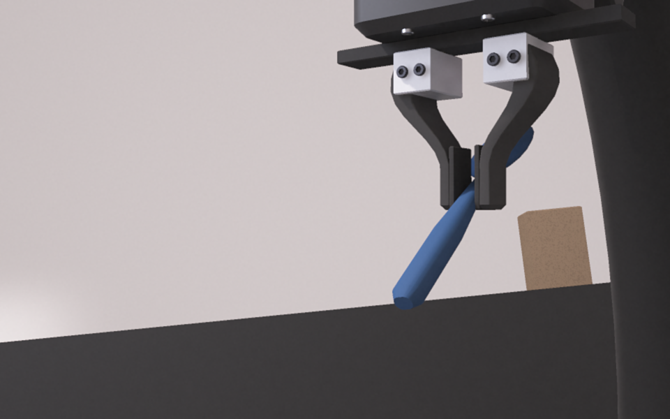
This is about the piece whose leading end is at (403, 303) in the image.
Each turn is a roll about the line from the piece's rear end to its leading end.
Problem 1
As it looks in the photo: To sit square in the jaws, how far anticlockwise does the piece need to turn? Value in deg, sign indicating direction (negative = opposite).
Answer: -10
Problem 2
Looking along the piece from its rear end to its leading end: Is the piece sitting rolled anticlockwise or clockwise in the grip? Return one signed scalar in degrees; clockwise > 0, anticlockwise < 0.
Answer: 10
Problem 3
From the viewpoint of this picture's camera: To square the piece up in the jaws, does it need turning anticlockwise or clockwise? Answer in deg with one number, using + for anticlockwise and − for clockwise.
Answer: -10
